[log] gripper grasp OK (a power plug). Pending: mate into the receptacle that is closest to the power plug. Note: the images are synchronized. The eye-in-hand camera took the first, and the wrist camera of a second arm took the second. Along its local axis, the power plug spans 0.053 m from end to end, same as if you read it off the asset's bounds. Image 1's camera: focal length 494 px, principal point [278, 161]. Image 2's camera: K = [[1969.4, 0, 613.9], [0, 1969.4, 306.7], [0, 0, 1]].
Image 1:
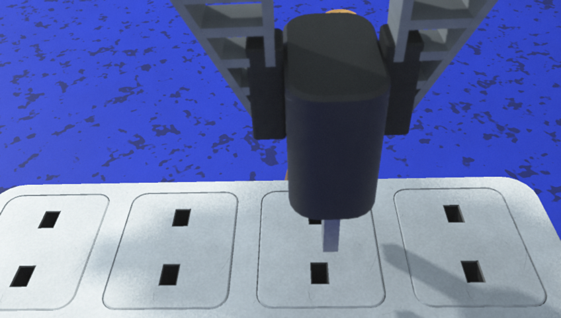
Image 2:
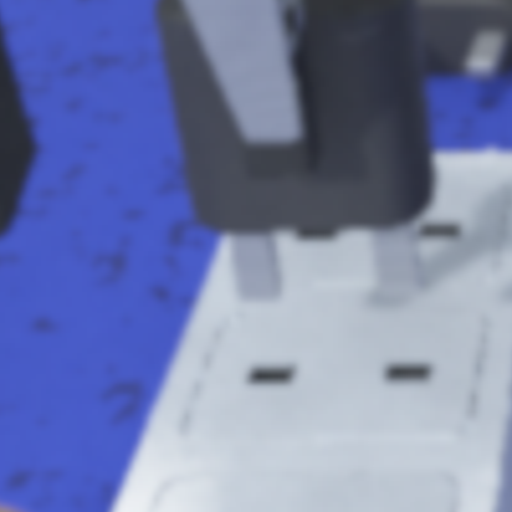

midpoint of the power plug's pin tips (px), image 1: [326, 213]
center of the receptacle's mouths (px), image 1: [317, 242]
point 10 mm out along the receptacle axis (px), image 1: [318, 221]
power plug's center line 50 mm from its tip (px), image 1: [332, 60]
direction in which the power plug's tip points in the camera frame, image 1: [0.04, 0.74, 0.67]
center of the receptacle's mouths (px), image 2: [339, 373]
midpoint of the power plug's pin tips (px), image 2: [331, 295]
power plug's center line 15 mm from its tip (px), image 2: [318, 212]
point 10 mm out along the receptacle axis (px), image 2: [331, 320]
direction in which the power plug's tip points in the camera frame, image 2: [0.05, 0.84, 0.54]
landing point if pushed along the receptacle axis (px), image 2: [341, 365]
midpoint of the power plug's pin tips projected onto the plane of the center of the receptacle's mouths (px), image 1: [325, 242]
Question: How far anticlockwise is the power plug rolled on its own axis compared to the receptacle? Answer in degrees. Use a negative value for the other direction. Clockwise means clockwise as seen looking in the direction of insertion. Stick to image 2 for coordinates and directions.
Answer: 1
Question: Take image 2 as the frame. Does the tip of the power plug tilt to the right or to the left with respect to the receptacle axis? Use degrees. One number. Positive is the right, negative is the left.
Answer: 0
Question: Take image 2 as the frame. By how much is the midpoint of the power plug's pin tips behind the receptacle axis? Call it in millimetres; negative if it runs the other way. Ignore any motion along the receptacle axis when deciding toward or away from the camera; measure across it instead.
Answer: 2.1
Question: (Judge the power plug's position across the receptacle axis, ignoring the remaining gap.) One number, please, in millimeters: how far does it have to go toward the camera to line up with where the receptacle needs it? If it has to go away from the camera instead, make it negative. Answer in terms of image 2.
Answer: +2.1 mm
